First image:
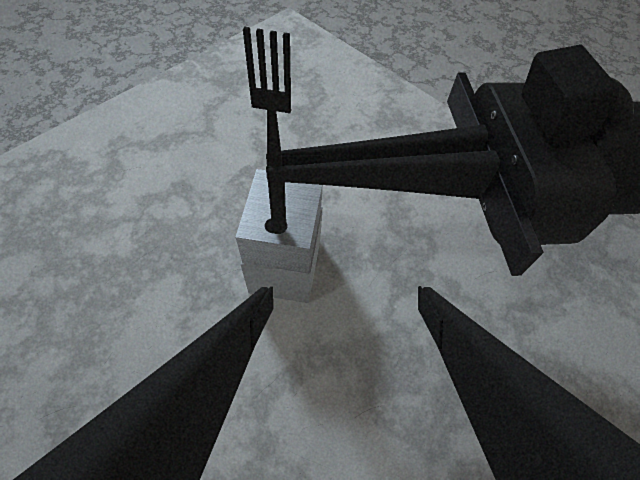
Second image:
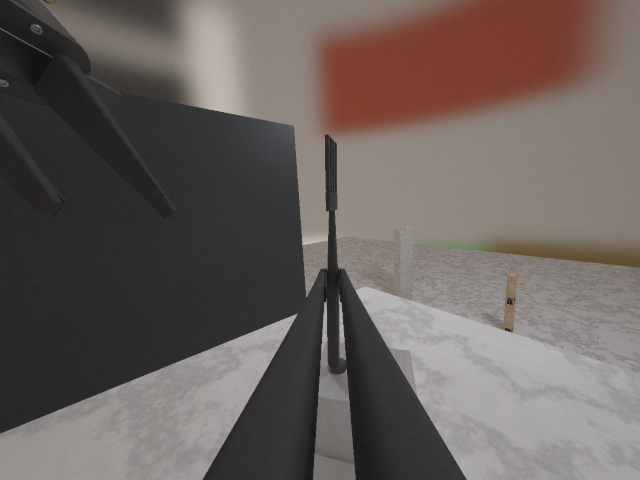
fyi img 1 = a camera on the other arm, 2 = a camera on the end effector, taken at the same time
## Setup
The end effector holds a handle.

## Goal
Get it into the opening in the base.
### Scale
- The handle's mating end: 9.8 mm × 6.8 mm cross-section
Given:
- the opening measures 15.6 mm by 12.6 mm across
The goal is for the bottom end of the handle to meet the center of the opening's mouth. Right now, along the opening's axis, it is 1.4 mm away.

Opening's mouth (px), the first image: [276, 225]
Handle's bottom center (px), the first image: [279, 227]
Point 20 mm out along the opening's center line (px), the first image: [274, 208]
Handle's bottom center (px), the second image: [333, 366]
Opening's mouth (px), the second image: [337, 365]
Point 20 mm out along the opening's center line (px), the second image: [335, 337]
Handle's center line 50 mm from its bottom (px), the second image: [332, 291]
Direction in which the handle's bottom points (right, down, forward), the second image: [0.02, 0.99, 0.17]
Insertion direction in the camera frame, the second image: [0.06, 0.99, 0.16]
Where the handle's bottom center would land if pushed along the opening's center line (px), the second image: [333, 368]
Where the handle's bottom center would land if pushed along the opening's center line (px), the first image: [279, 228]

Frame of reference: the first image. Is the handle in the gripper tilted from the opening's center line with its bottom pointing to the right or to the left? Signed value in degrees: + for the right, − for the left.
-1

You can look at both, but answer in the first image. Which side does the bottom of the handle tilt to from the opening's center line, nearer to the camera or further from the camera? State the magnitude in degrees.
Nearer, 2°

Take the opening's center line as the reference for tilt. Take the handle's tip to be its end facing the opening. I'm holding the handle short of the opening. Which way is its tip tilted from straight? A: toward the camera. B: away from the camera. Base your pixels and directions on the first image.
A

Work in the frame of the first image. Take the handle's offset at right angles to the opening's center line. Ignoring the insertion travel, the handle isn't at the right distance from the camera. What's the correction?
Move it farther from the camera.

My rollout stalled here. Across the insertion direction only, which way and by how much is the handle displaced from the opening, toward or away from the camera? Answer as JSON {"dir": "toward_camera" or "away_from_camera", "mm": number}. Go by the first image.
{"dir": "toward_camera", "mm": 2.5}

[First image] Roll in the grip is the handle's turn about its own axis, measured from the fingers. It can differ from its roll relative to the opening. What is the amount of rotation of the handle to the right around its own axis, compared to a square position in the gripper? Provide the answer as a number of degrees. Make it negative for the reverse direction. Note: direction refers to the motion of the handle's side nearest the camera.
-14

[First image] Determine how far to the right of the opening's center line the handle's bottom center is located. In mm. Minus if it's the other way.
2.1

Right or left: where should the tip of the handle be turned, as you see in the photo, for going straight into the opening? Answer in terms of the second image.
right

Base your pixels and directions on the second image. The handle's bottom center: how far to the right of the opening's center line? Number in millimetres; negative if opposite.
-2.4

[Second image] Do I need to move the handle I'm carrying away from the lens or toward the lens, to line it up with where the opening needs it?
I need to move it away from the lens.
